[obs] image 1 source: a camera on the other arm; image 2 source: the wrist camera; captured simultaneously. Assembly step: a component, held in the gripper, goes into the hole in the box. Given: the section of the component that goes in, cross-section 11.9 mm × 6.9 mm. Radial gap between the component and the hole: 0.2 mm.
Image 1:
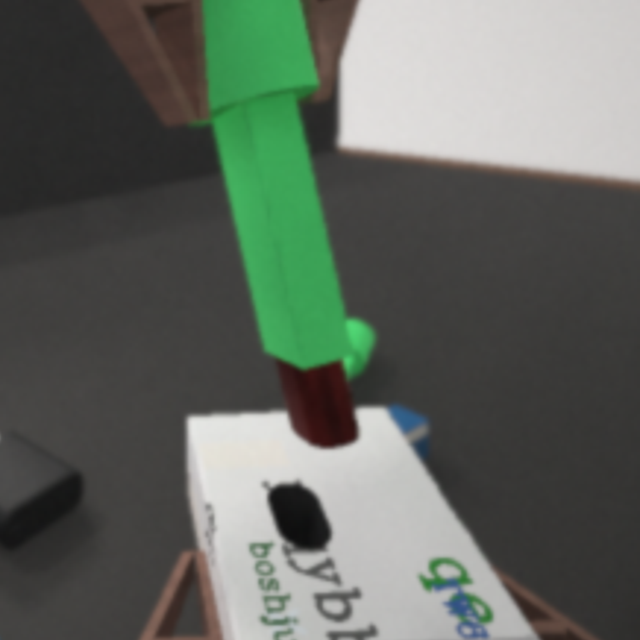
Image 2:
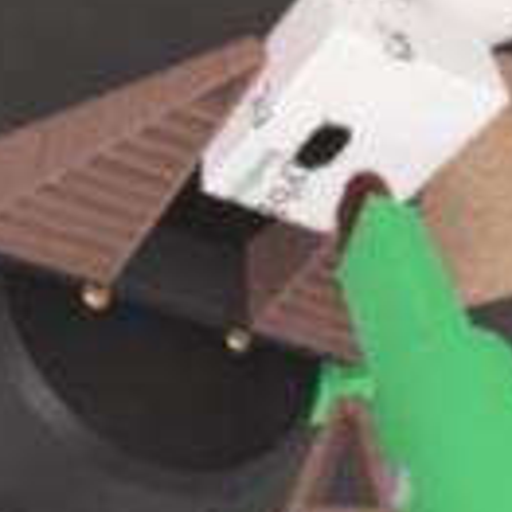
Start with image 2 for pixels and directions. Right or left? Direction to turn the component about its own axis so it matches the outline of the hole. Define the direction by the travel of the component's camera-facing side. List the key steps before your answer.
Across its tip, its midline runs from x=340, y=195 to x=379, y=206
Matched to the hole, that would run from x=342, y=192 to x=377, y=209
So it's rolled about 10° left
=> right

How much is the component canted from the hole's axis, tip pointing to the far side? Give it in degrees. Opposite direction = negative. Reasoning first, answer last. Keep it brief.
If it were straight, the component would be seen about 53° from end-on
It's seen about 32° from end-on
Its tail end leans 53 - 32 = 21° to the near side, so its tip points to the far side
=> 21

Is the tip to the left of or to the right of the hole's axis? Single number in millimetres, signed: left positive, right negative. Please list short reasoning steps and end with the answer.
Tip at x=360, y=201, hole at x=322, y=146
Gap along the axis ≈ 11.4 mm
Pushed straight in, it lands at x=348, y=146
Its miss has a component of 25.3 px right
Scale that way ≈ 5.95 px/mm
Offset = 25.3 / 5.95 = 4.3 mm
=> -4.3

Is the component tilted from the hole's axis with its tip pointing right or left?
left

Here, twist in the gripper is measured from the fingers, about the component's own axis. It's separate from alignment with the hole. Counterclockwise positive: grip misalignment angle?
-19°
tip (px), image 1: x=325, y=433
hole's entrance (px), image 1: x=298, y=514
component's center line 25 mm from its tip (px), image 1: x=283, y=252
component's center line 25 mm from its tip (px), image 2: x=399, y=299
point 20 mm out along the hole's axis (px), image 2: x=340, y=248
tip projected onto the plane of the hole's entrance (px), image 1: x=321, y=501

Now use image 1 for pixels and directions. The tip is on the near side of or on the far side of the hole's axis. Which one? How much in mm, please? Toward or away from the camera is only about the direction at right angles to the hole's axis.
3.2 mm to the far side

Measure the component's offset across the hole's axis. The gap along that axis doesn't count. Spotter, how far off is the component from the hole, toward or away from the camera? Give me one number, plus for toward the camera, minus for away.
-3.2 mm

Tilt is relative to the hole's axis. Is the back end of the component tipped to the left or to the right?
left
